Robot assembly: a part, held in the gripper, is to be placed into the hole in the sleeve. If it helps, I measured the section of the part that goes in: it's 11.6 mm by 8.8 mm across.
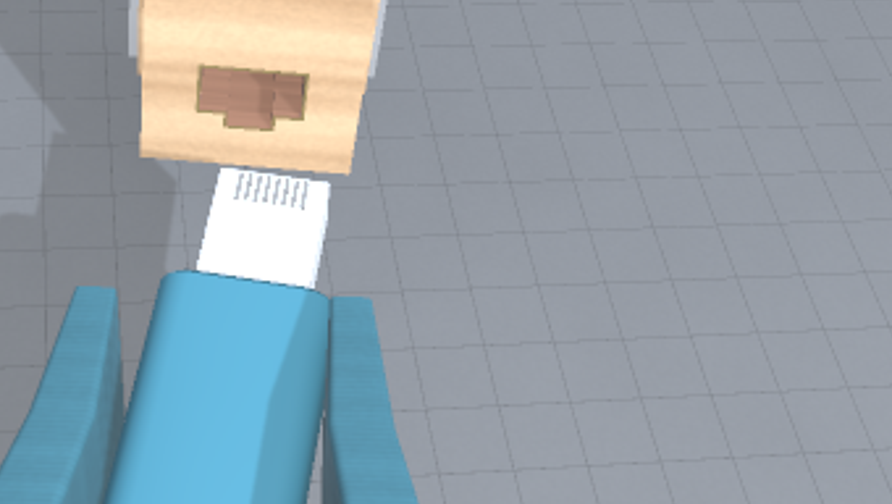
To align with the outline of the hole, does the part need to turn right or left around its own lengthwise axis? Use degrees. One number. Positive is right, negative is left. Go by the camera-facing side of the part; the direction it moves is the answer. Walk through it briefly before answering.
Across its tip, its midline runs from [222, 183] to [328, 198]
Matched to the hole, that would run from [222, 181] to [328, 200]
So it's rolled about 4° left
Answer: +4
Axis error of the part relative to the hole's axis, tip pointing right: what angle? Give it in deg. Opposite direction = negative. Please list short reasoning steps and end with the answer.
Tip at [275, 191]
30 mm back along its center line: [220, 442]
If it were straight, that would be at [261, 426]
The difference has a component of 40.1 px left
At about 10.43 px/mm, that's 40.1 / 10.43 = 3.8 mm
Its tail end leans asin(3.8 / 30) = 7° that way, so its tip points right
Answer: +7
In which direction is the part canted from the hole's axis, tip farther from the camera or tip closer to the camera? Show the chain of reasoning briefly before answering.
Tip at [275, 191]
30 mm back along its center line: [220, 442]
If it were straight, that would be at [261, 426]
The difference has a component of 23.4 px farther from the camera
At about 5.78 px/mm, that's 23.4 / 5.78 = 4.0 mm
Its tail end leans asin(4.0 / 30) = 8° that way, so its tip points closer to the camera
Answer: closer
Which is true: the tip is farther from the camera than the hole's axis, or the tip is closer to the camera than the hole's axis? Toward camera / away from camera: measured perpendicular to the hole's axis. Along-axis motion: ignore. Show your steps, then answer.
Tip at [275, 191], hole at [251, 93]
Gap along the axis ≈ 16.0 mm
Pushed straight in, it lands at [281, 86]
Its miss has a component of 8.6 px closer to the camera
Scale that way ≈ 6.22 px/mm
Offset = 8.6 / 6.22 = 1.4 mm
Answer: closer
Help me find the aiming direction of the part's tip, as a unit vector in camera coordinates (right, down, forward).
[0.17, -0.80, 0.57]
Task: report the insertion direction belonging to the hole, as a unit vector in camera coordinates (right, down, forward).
[0.03, -0.73, 0.68]
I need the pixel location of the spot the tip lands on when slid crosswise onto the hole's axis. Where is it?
[244, 197]
